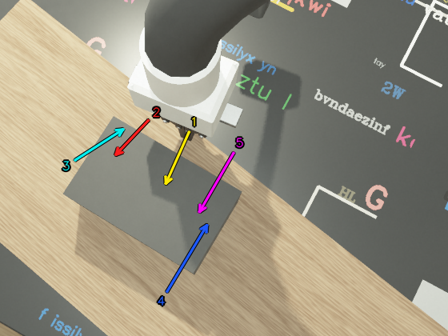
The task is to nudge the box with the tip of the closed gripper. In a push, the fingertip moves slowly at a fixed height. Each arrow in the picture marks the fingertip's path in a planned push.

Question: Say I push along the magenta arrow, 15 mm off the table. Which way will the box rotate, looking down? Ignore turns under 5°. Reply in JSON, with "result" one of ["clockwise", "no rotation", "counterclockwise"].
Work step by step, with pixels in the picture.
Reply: The push goes from (233, 152) to (199, 211).
In the picture, it goes mostly down.
The center of mass is at (155, 198). Projected to the push's height, it's at (157, 202).
The push's line passes right of the center of mass.
Pushing down, right of the center of mass, turns it clockwise.
Answer: {"result": "clockwise"}
